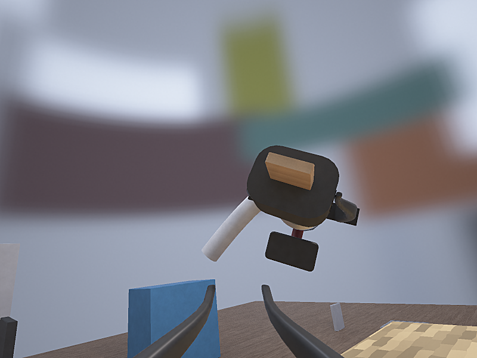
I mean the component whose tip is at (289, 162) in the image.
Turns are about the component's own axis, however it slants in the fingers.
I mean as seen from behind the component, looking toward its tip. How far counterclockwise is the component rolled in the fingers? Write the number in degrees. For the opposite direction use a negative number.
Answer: 5
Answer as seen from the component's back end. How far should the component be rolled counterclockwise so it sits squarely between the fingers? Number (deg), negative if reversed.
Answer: -5
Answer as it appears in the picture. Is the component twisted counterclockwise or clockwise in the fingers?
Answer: Clockwise
